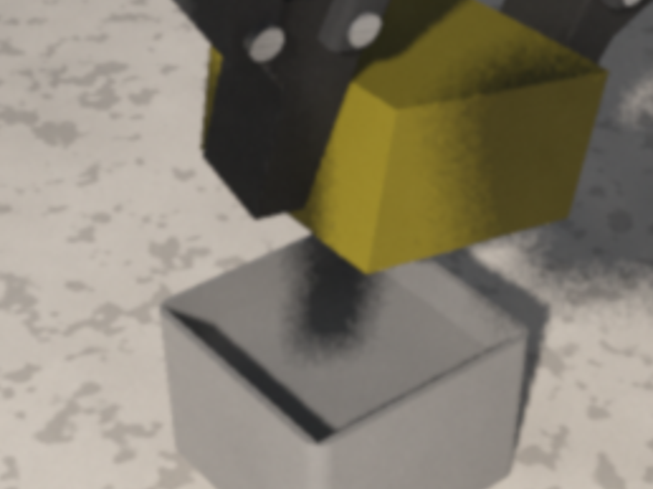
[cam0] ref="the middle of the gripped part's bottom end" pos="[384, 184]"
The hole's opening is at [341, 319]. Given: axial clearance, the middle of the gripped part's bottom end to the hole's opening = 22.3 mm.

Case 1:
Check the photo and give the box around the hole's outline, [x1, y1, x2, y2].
[162, 216, 525, 443]
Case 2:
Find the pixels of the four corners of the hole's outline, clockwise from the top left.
[162, 305], [361, 216], [525, 332], [317, 443]
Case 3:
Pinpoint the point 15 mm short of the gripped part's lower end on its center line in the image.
[400, 93]
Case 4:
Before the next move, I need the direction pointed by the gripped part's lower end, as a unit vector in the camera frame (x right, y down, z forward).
[-0.15, 0.79, 0.60]
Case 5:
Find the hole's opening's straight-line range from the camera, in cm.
22.4 cm
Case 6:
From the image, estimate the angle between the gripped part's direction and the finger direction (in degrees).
14 degrees
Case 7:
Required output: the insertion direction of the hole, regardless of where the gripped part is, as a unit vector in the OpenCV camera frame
[0.00, 0.72, 0.69]
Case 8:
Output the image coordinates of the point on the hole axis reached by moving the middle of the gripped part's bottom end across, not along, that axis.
[341, 203]
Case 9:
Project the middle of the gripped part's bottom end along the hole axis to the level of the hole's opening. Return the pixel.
[381, 299]
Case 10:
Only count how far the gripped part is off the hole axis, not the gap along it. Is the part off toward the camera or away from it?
away
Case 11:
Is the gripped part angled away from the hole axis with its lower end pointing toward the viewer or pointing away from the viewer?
Toward
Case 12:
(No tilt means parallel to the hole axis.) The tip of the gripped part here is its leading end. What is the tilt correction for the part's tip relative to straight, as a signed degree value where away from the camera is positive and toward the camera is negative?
+6°
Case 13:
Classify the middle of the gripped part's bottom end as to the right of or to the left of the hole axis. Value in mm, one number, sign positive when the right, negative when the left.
6.6
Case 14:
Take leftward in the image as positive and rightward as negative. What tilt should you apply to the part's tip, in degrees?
-8°
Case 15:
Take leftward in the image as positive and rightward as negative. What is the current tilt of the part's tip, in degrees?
8°
